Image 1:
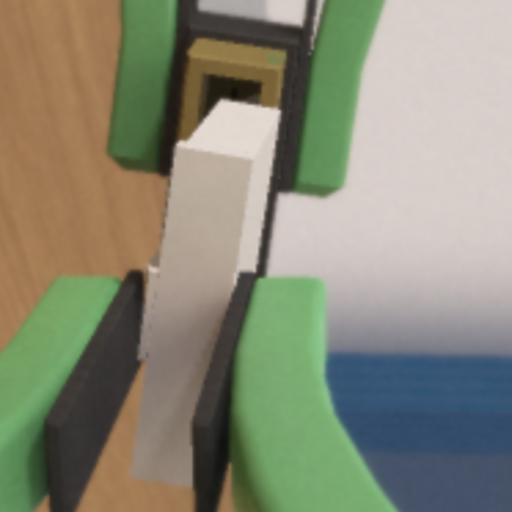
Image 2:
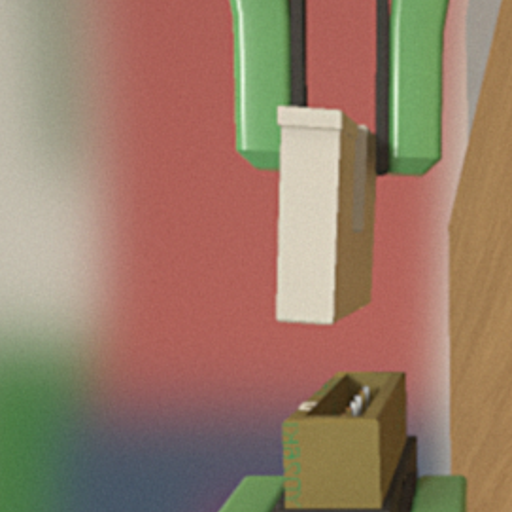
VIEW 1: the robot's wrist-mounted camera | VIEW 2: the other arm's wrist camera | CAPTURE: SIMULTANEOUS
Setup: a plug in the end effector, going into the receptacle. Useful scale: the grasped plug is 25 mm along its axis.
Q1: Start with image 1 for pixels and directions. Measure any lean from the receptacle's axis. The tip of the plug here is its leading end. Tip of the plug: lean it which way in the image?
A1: Left
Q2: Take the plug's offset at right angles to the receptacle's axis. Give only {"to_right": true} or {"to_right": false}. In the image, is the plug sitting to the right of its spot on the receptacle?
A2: {"to_right": true}
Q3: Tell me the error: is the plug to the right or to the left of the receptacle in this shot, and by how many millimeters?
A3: To the right, 2.9 millimeters
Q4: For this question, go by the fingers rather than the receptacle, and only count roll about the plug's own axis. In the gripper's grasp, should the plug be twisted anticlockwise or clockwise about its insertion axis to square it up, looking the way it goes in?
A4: Anticlockwise
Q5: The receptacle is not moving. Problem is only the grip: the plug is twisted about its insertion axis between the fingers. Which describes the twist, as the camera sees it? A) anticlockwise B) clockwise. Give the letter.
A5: B
